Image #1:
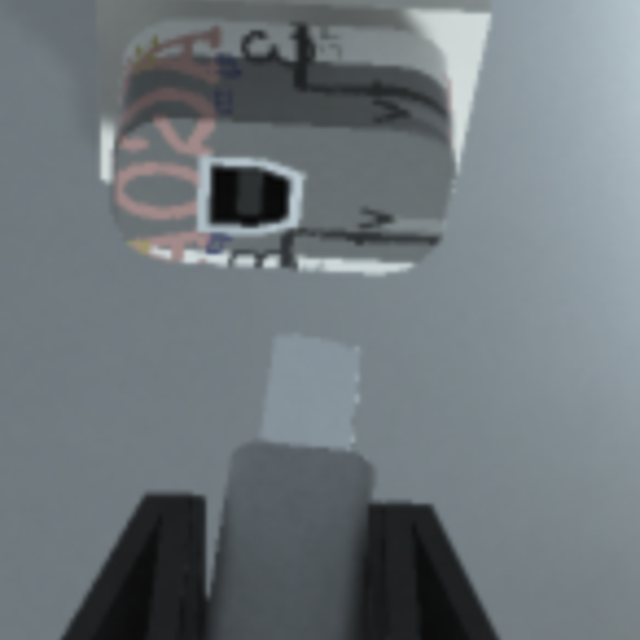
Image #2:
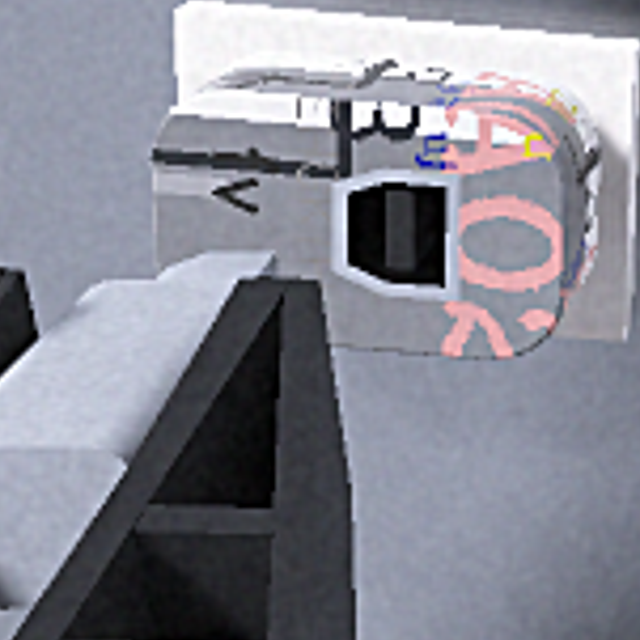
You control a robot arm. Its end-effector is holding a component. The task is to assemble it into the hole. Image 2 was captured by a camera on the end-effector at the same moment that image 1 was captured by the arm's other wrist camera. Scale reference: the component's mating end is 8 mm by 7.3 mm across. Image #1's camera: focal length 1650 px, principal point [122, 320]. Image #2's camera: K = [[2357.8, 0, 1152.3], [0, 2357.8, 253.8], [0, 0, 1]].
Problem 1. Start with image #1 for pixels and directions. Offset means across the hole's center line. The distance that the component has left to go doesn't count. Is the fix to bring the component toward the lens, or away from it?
Toward the lens, 1 mm.
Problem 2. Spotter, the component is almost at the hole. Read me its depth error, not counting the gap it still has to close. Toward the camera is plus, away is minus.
-1 mm
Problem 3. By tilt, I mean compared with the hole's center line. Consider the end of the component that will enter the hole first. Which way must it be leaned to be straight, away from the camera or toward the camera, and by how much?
Away from the camera, 1.8°
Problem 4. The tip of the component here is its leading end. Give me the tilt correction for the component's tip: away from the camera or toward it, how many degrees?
Away from the camera, 1.8°
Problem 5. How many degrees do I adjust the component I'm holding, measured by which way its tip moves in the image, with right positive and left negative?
-5.1°
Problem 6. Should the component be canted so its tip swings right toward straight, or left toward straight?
Left
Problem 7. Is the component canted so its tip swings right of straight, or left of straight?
Right
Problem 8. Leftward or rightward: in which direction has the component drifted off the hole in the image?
Rightward
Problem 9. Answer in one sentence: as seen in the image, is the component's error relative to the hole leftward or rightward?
Its error is rightward.
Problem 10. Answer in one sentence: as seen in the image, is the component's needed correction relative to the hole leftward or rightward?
Its needed correction is leftward.
